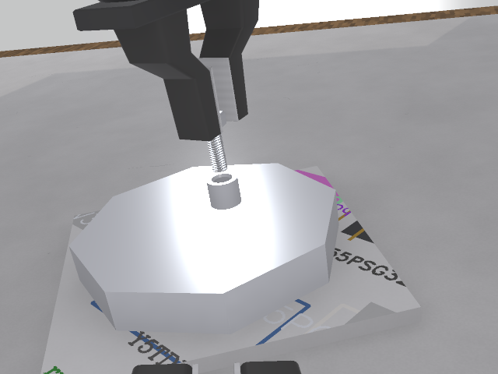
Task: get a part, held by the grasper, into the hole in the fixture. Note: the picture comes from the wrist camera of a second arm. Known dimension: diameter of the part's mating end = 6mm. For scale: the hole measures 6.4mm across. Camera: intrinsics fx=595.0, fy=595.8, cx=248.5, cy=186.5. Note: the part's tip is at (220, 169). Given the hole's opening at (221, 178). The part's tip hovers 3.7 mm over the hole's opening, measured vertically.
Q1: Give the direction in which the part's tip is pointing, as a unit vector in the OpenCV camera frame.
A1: [0.14, 0.89, 0.43]
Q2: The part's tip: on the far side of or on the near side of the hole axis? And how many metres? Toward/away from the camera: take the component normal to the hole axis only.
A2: 0.0000 m
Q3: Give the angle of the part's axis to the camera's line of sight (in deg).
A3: 67
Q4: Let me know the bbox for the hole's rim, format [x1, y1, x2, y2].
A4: [213, 174, 230, 181]
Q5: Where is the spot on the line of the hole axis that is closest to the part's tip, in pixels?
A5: (220, 169)
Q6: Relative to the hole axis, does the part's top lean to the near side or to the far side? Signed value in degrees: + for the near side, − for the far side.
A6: 0
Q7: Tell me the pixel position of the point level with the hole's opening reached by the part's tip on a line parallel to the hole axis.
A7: (221, 178)
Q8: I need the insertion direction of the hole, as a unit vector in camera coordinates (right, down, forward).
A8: [0.14, 0.89, 0.43]
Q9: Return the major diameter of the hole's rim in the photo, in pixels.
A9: 17
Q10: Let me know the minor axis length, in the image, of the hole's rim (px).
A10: 7
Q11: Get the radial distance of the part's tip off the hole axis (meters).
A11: 0.0001
